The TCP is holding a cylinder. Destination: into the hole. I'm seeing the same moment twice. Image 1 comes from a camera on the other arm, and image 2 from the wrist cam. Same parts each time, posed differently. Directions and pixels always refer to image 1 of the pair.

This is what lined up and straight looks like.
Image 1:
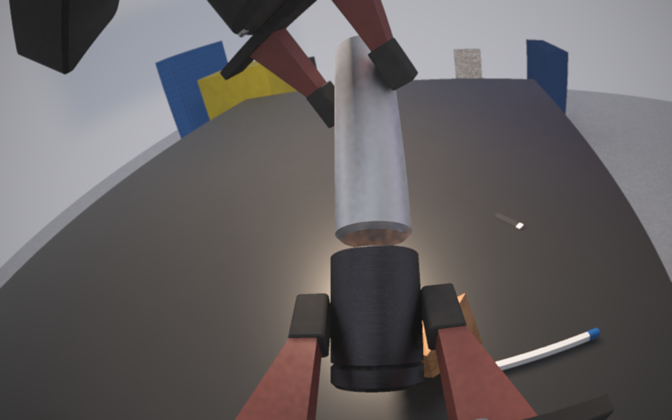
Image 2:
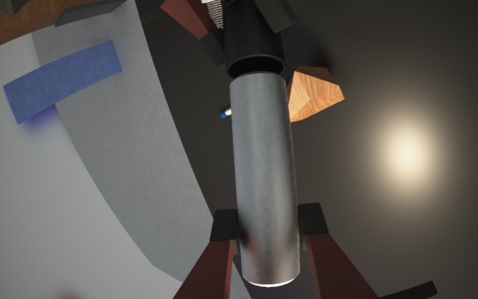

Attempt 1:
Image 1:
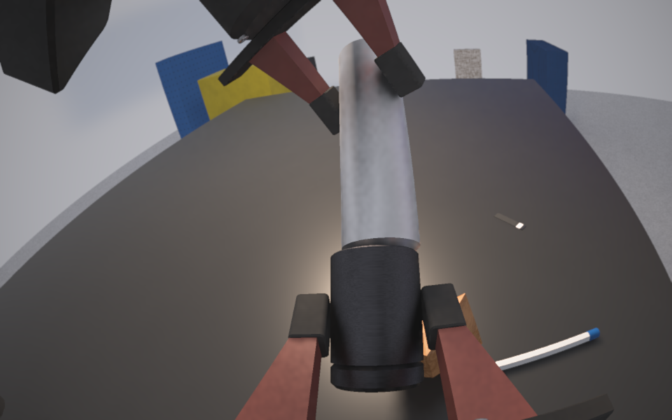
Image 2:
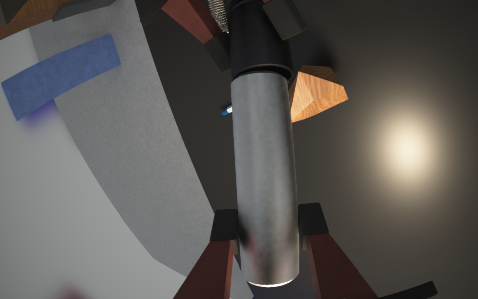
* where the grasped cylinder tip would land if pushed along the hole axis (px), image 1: (381, 255)

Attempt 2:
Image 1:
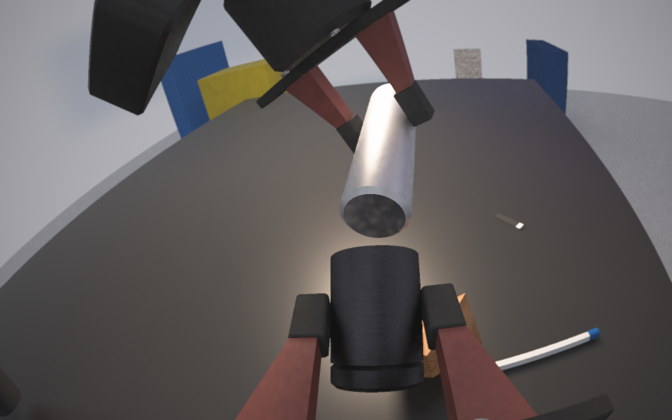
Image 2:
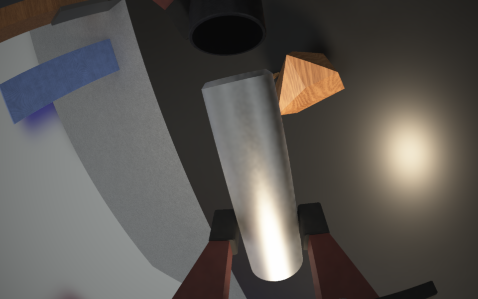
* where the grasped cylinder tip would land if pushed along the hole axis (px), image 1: (376, 258)

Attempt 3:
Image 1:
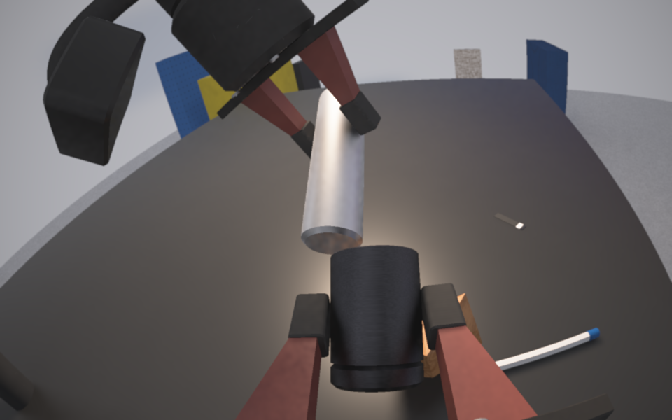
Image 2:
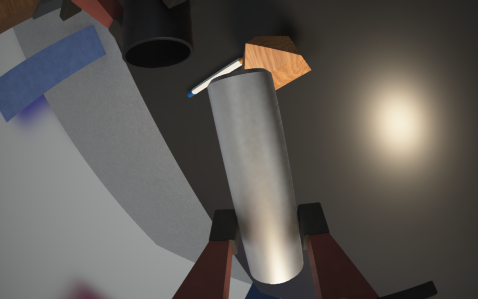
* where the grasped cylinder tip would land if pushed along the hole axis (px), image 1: (331, 272)
